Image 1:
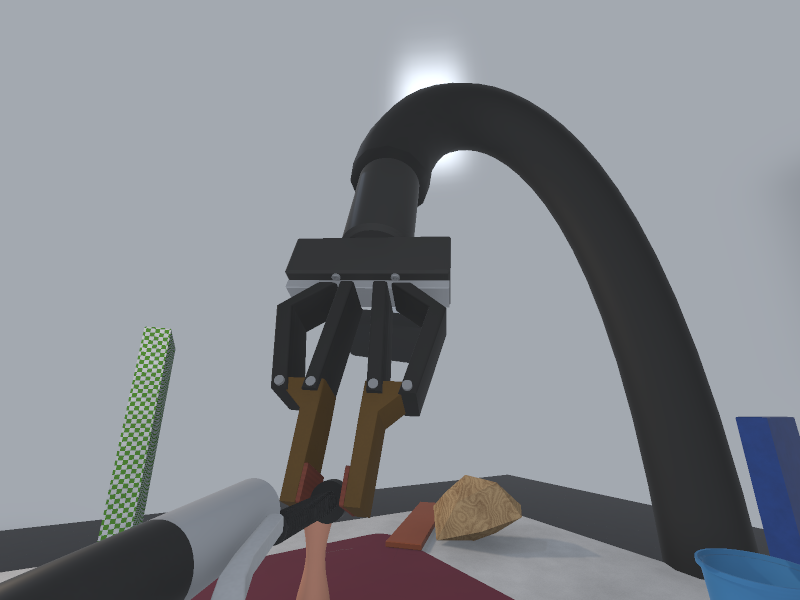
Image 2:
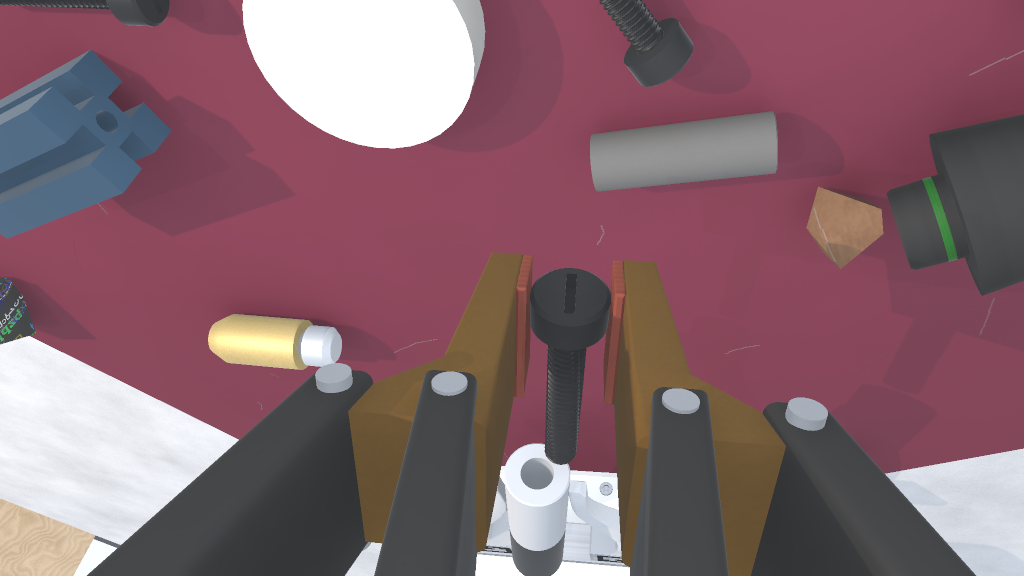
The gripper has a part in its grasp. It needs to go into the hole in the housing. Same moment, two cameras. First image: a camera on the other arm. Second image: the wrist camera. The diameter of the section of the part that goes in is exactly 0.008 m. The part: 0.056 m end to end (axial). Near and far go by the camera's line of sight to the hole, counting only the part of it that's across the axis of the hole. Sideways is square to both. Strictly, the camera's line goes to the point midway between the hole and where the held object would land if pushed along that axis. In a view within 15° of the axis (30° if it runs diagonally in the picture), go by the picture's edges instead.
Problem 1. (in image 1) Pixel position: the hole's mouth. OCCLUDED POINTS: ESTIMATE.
[252, 510]
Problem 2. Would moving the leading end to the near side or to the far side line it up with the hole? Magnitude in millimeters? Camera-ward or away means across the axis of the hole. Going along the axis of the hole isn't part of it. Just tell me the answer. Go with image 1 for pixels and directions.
far side, 1.5 mm
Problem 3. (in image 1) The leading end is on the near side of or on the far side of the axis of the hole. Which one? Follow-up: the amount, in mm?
near side, 1.5 mm
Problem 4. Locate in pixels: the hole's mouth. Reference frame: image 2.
[537, 473]
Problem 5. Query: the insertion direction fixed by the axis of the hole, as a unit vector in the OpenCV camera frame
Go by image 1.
[-0.13, -0.26, -0.96]
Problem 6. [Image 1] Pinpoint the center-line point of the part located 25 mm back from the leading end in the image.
[306, 512]
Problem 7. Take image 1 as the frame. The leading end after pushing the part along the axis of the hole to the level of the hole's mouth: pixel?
[268, 533]
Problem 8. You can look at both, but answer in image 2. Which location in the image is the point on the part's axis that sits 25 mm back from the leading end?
[564, 391]
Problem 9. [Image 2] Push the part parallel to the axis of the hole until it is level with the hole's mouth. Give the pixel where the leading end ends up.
[560, 456]
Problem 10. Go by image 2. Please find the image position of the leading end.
[560, 451]
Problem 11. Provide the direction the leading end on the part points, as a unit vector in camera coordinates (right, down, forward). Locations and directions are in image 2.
[0.02, 0.69, 0.72]
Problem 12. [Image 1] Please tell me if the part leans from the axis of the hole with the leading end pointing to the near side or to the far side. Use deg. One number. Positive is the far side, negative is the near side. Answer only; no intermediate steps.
-3.7
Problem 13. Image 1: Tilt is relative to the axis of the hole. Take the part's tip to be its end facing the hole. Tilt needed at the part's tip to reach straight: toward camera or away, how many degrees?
Away, 3.7°
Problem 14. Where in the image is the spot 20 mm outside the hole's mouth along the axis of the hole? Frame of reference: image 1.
[284, 491]
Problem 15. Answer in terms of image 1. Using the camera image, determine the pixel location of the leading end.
[273, 529]
